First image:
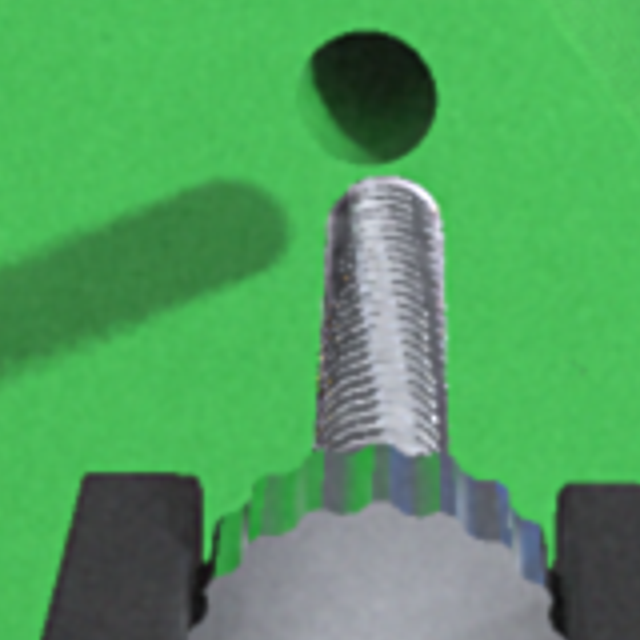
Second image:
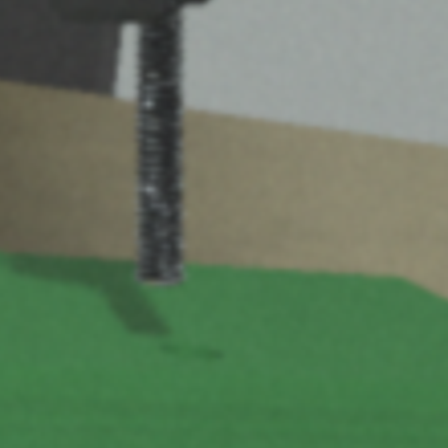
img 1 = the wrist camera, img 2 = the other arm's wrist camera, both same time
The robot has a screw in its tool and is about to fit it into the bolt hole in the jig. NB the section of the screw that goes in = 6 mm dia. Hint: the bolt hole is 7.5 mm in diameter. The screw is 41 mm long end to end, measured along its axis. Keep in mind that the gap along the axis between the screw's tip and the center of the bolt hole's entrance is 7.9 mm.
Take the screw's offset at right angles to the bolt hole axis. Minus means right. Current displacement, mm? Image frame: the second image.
4.8 mm
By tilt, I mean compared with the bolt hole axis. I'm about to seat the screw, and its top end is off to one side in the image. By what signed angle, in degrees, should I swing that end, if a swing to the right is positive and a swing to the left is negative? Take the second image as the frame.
7.0°
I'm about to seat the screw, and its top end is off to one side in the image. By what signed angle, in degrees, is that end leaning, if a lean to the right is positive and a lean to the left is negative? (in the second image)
-7.0°
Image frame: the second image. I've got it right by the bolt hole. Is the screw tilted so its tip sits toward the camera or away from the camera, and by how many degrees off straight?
Tip away from the camera, 2.8°
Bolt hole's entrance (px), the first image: (366, 98)
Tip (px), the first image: (384, 226)
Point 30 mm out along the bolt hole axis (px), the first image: (303, 284)
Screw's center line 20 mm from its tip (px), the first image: (381, 412)
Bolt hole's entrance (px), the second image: (191, 351)
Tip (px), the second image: (160, 281)
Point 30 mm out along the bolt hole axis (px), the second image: (225, 97)
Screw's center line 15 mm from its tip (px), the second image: (160, 154)
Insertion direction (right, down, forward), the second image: [-0.14, 0.96, 0.23]
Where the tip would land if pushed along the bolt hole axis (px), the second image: (151, 347)
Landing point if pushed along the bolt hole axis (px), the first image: (397, 180)
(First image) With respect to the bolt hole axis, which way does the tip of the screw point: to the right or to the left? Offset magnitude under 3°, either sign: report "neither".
Left
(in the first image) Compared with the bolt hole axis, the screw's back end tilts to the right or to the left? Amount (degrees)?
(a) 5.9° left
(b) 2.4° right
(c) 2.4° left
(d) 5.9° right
d
